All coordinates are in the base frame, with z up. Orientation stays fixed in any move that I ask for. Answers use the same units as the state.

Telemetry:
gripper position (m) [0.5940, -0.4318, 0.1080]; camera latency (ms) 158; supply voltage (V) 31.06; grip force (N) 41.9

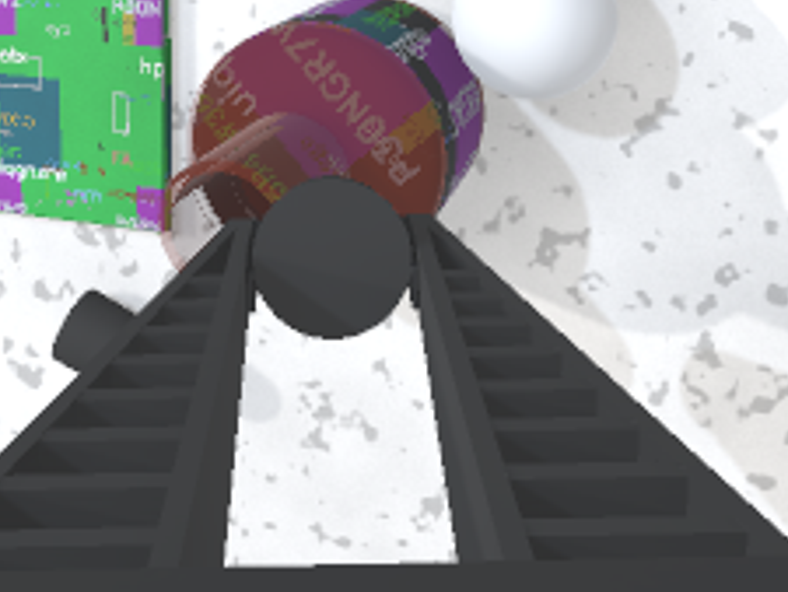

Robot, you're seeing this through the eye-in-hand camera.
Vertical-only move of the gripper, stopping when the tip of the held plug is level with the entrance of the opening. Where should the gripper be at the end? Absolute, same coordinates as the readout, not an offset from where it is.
[0.5940, -0.4318, 0.0996]
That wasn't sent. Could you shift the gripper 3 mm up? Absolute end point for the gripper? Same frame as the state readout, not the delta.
[0.5940, -0.4318, 0.1110]
